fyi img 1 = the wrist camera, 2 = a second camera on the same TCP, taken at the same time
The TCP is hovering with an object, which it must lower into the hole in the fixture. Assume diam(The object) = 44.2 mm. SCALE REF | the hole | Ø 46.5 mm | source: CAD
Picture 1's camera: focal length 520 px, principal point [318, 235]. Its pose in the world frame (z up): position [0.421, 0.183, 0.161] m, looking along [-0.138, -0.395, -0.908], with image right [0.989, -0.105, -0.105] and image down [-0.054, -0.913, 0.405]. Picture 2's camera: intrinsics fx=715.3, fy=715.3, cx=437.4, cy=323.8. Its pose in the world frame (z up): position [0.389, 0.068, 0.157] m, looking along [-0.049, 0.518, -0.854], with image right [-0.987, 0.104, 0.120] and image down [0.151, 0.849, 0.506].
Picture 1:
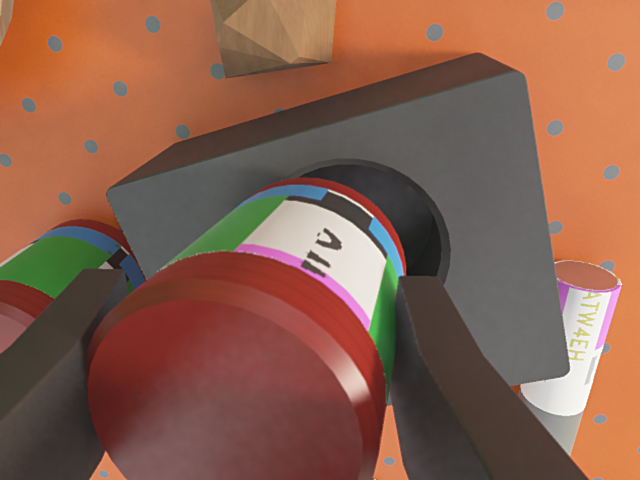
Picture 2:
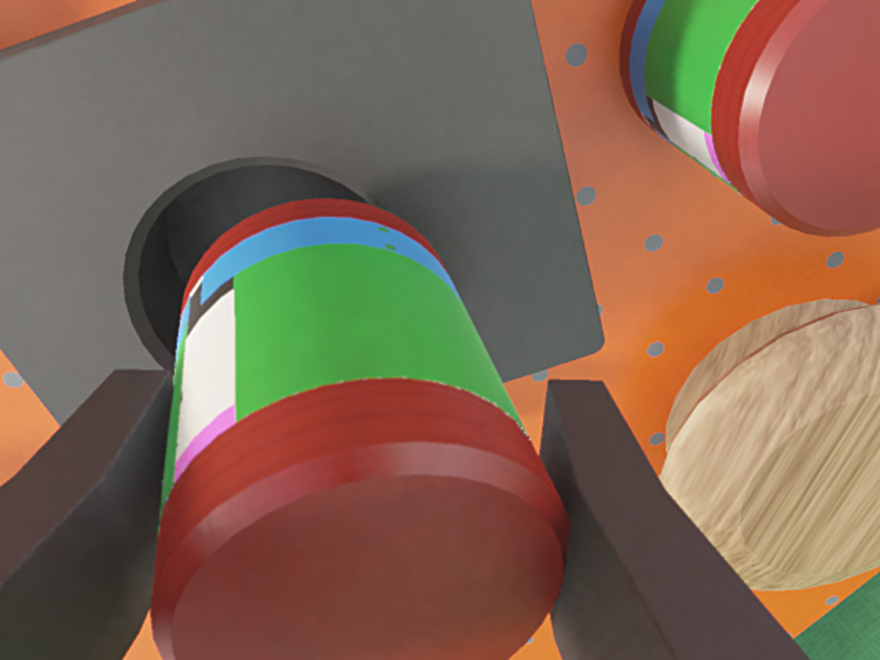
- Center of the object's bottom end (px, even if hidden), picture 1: [313, 265]
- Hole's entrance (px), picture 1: [347, 256]
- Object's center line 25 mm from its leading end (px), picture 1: [284, 316]
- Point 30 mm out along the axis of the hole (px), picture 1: [338, 324]
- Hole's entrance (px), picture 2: [276, 298]
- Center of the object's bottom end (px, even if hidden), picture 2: [321, 316]
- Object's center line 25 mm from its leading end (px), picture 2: [339, 412]
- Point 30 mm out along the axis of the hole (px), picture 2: [261, 401]
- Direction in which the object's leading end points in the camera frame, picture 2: [-0.23, -0.55, 0.80]
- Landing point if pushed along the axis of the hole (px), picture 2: [322, 298]
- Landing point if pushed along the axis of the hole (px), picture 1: [316, 253]
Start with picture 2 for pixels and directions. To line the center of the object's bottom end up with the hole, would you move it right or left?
Left
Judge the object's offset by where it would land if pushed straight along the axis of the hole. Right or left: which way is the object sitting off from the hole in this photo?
right
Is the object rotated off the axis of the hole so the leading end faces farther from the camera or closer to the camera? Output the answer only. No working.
Closer
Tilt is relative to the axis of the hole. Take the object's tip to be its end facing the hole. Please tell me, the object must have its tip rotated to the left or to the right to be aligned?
To the right.
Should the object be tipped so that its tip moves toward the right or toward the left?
Its tip should move toward the right.
